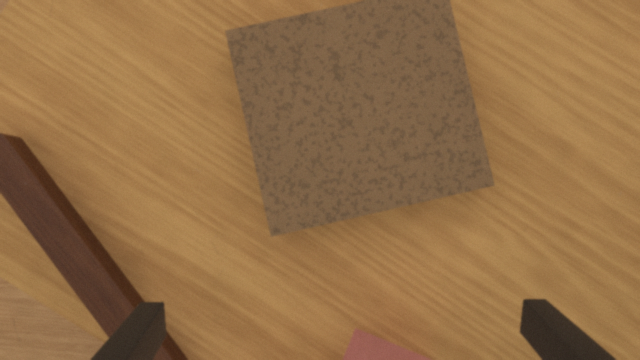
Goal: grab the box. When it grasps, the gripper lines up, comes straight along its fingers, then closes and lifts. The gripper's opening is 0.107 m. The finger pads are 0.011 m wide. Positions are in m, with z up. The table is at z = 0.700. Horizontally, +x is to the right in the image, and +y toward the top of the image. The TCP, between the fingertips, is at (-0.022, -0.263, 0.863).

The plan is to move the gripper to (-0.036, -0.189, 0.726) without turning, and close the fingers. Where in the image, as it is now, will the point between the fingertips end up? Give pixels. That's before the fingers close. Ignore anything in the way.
(304, 135)

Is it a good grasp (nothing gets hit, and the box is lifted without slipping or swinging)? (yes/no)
no

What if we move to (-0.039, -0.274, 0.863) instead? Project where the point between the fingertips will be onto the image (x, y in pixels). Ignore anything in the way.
(288, 354)

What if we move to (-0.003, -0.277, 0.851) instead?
(399, 351)

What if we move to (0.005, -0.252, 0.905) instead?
(486, 315)
